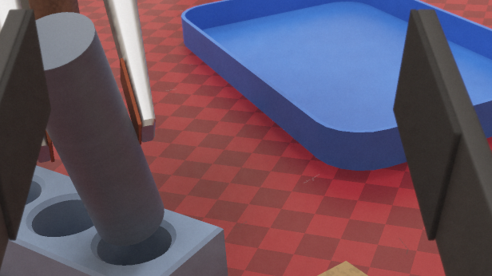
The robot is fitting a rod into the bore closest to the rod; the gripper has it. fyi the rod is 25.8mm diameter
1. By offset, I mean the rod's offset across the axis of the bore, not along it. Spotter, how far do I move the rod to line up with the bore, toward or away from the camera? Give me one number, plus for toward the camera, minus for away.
+4.3 mm
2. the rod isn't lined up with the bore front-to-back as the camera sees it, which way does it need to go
forward, toward the camera
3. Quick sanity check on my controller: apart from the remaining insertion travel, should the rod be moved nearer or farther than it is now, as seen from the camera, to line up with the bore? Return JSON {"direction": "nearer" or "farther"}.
{"direction": "nearer"}
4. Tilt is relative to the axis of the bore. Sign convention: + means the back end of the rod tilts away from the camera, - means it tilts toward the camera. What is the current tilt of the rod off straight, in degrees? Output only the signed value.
-19.0
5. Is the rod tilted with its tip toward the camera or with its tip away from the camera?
It's tilted 19.0° with its tip away from the camera.
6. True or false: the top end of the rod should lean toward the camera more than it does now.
False
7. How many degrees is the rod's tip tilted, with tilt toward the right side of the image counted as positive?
9.9°
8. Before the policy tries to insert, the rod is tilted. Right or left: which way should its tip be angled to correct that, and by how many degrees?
Left, 9.9 degrees
